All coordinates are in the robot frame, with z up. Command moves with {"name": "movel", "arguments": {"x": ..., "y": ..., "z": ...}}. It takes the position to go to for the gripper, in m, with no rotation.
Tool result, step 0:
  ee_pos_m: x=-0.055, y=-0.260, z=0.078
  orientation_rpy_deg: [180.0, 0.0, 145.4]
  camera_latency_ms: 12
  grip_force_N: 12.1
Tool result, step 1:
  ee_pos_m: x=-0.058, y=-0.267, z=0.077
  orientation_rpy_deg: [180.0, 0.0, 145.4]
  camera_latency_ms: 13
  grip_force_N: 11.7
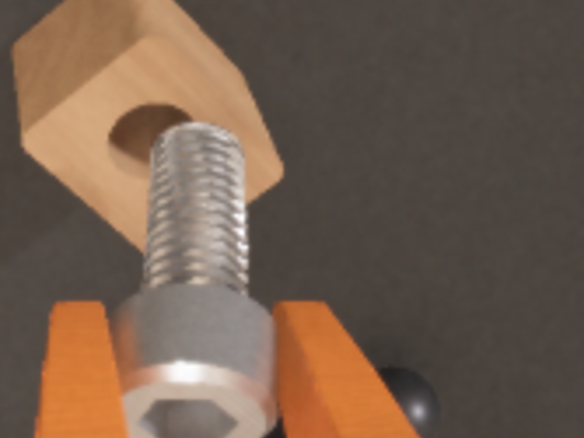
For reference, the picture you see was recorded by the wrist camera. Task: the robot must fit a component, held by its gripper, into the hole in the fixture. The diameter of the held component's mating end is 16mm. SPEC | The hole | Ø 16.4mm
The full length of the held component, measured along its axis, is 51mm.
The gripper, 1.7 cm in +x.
{"name": "movel", "arguments": {"x": -0.041, "y": -0.267, "z": 0.077}}
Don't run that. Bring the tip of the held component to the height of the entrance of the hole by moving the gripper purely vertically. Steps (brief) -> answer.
Now at x=-0.058, y=-0.267, z=0.077
Move by x=0.000, y=0.000, z=-0.011
x: -0.058 + 0.000 = -0.058
y: -0.267 + 0.000 = -0.267
z: 0.077 - 0.011 = 0.066
Answer: {"name": "movel", "arguments": {"x": -0.058, "y": -0.267, "z": 0.066}}
